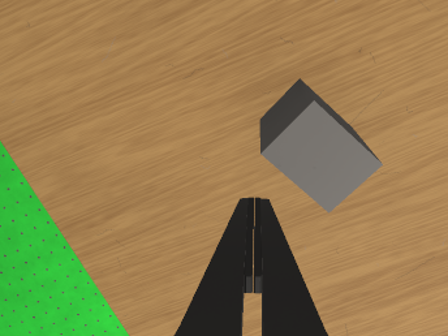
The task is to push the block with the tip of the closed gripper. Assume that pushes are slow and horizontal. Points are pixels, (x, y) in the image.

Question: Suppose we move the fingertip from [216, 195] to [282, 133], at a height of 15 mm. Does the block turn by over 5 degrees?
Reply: Yes.
